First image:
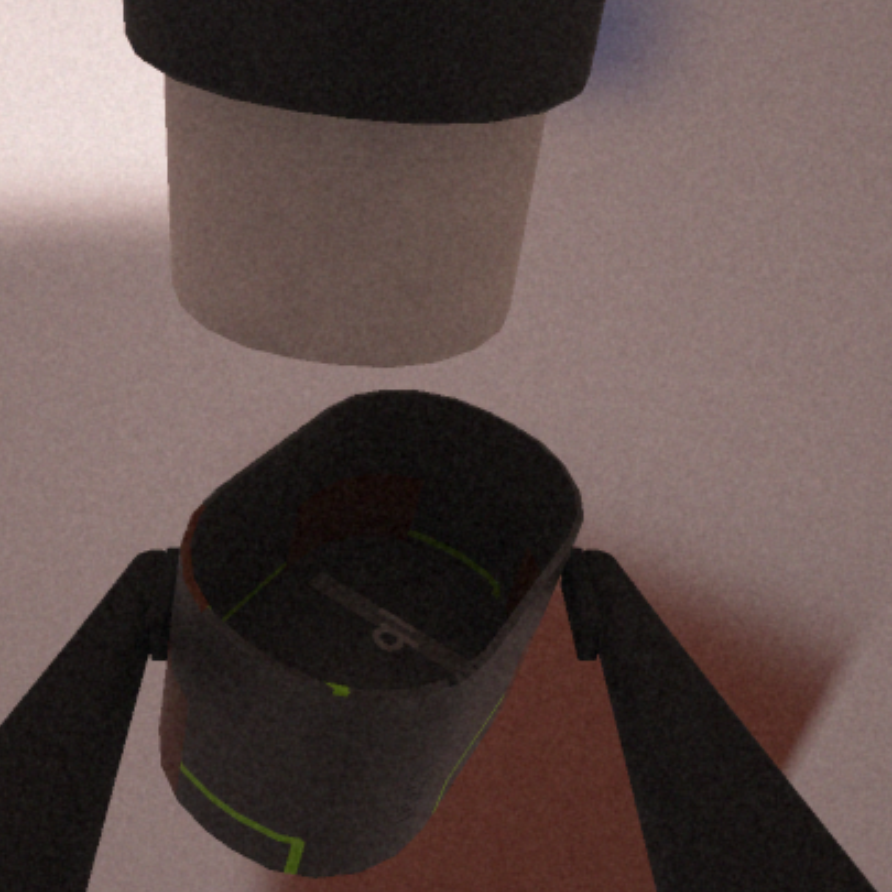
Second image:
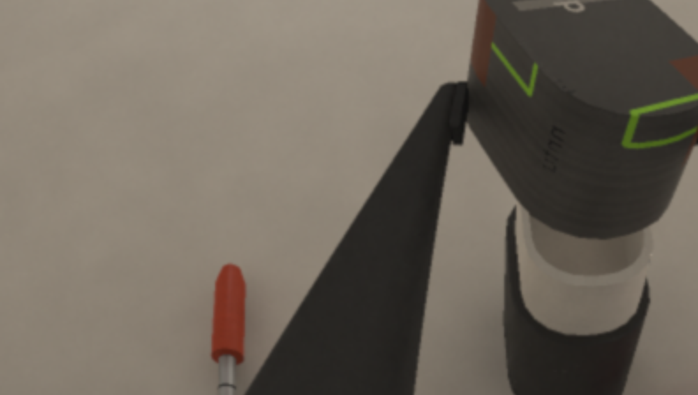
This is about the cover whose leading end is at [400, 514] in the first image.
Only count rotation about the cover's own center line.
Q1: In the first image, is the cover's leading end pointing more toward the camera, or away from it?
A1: Toward

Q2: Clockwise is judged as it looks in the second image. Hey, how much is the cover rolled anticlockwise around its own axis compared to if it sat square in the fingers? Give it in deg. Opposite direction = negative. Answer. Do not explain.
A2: 31.4

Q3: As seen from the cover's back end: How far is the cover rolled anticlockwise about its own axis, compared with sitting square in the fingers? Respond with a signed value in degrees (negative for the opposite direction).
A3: 31.4

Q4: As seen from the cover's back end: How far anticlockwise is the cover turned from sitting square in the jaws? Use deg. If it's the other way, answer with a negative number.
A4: 31.4
